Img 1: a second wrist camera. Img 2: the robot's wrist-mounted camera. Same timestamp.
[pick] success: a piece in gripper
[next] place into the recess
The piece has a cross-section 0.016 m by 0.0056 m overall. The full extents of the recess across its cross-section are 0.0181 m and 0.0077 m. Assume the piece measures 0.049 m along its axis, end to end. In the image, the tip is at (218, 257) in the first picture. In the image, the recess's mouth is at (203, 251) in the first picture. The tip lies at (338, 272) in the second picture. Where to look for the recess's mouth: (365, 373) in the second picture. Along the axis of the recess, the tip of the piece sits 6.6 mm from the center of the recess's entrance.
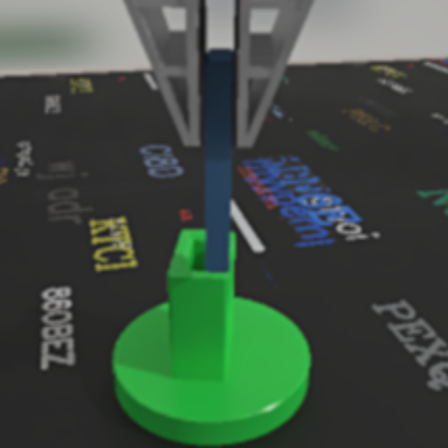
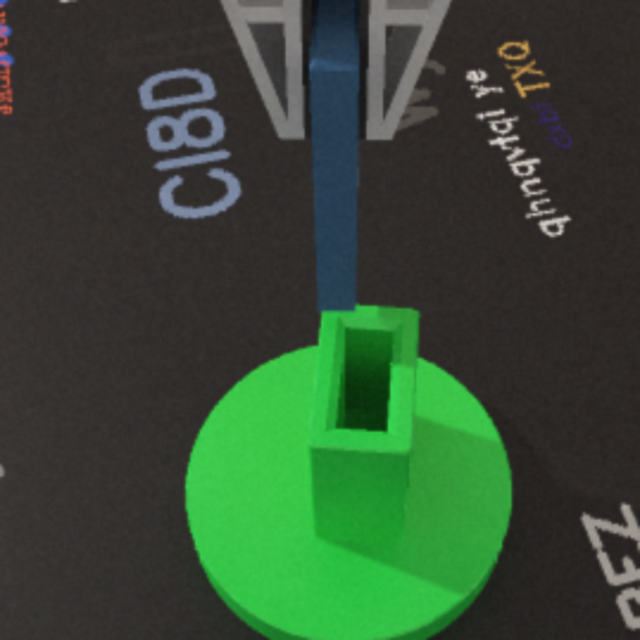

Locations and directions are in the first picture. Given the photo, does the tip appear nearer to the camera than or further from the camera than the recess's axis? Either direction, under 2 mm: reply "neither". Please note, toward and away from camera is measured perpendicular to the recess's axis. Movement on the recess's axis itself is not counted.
nearer

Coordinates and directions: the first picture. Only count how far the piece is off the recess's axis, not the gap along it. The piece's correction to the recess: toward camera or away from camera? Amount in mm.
Away from camera, 14 mm.

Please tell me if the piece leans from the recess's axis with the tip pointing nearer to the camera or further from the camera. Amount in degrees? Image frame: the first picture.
0 degrees

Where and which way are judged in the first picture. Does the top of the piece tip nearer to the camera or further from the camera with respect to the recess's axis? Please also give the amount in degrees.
0 degrees

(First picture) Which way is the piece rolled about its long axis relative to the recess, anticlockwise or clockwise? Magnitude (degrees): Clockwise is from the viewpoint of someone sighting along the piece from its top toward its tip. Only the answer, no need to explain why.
4 degrees anticlockwise
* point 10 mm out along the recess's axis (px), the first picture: (202, 218)
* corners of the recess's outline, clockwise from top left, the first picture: (193, 235), (220, 236), (214, 269), (184, 268)
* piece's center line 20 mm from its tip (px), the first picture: (219, 181)
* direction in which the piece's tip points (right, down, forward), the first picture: [-0.02, 0.90, 0.43]
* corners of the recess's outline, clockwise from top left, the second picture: (345, 322), (394, 325), (387, 427), (335, 424)
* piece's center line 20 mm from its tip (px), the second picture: (337, 185)
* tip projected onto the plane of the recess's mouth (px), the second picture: (338, 296)
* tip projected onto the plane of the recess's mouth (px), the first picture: (218, 279)

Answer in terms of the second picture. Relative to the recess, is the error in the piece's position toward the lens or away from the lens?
Away from the lens

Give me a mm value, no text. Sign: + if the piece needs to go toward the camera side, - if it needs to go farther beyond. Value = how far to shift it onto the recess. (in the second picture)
14
